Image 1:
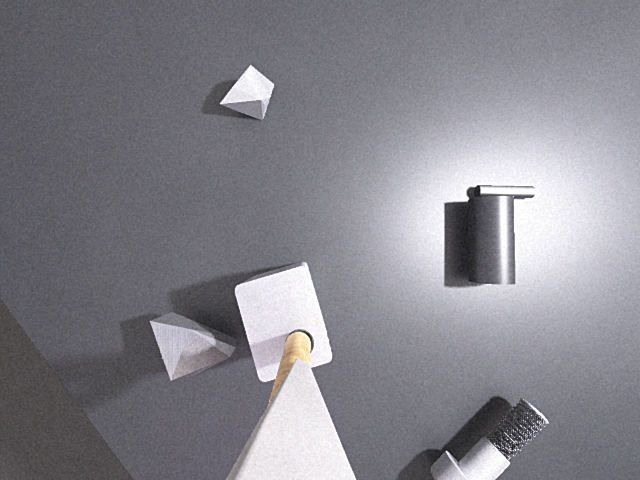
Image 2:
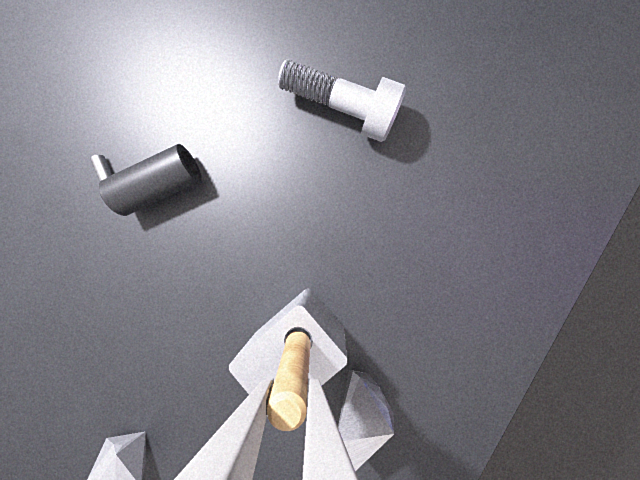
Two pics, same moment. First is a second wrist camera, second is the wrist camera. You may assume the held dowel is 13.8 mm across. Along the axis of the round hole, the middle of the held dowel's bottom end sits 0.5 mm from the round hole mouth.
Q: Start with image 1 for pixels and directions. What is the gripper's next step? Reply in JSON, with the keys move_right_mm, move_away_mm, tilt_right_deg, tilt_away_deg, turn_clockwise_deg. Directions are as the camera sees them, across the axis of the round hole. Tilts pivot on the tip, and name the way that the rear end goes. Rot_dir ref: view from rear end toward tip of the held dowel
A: {"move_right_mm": 0.8, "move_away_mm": 0.3, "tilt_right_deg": 2, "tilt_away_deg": -3, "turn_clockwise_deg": 0}
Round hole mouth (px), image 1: (299, 343)
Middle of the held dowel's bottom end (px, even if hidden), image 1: (298, 343)
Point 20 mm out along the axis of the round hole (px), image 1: (298, 356)
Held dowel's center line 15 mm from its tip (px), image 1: (296, 353)
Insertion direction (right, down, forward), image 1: [-0.04, 0.05, 1.00]
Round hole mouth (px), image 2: (298, 341)
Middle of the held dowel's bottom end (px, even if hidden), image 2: (298, 342)
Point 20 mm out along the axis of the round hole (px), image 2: (293, 355)
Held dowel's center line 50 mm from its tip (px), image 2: (290, 388)
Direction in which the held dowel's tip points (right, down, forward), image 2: [0.00, 0.00, 1.00]
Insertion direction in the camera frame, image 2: [0.06, 0.01, 1.00]
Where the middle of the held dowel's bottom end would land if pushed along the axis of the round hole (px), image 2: (298, 342)
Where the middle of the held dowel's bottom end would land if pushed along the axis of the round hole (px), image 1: (298, 342)
